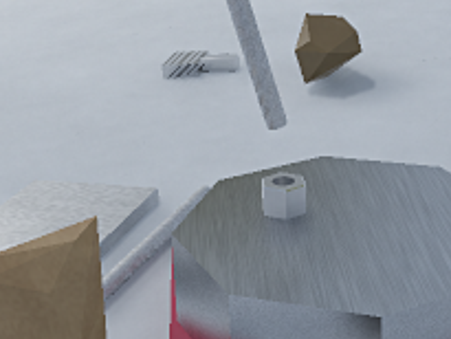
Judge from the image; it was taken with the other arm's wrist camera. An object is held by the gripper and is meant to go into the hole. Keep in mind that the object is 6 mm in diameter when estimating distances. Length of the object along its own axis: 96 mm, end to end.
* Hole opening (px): (283, 181)
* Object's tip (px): (277, 124)
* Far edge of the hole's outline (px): (283, 176)
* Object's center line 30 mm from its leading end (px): (247, 30)
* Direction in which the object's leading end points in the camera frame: [0.29, 0.88, 0.37]
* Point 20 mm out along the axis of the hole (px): (280, 115)
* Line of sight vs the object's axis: 62°
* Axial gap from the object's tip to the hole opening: 1.73 cm
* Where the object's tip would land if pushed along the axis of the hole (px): (279, 180)
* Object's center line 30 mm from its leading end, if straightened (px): (273, 21)
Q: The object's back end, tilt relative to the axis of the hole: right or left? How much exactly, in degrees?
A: Left, 14°
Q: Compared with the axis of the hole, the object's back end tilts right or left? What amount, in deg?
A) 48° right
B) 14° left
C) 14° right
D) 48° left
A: B
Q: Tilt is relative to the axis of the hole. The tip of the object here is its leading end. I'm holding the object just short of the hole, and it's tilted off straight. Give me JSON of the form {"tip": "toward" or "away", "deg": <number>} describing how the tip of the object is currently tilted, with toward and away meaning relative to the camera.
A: {"tip": "away", "deg": 8}
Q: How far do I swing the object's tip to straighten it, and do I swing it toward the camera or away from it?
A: 8°, toward the camera
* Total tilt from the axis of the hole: 16°
